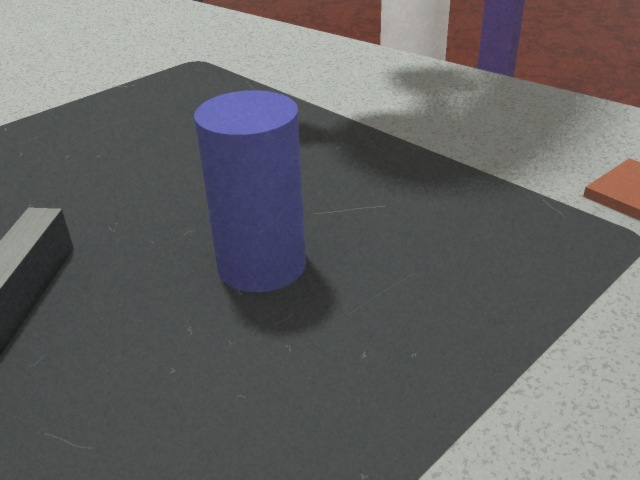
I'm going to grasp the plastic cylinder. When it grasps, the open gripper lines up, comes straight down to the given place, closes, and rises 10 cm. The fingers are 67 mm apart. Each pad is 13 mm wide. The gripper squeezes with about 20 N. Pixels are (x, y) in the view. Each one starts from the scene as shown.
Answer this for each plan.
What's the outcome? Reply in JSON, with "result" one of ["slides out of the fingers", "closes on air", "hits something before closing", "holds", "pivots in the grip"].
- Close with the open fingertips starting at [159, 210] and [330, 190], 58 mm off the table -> {"result": "closes on air"}
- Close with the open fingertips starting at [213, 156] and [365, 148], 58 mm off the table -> {"result": "hits something before closing"}
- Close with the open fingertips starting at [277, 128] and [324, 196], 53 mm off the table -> {"result": "slides out of the fingers"}
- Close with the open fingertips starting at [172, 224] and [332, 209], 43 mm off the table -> {"result": "slides out of the fingers"}
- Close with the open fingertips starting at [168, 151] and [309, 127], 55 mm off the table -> {"result": "slides out of the fingers"}
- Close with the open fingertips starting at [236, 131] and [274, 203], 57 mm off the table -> {"result": "holds"}
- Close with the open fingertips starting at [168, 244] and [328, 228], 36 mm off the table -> {"result": "slides out of the fingers"}
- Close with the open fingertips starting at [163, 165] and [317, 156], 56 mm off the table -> {"result": "holds"}
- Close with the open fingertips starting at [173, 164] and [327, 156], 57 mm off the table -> {"result": "holds"}
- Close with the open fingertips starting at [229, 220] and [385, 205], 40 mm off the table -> {"result": "hits something before closing"}
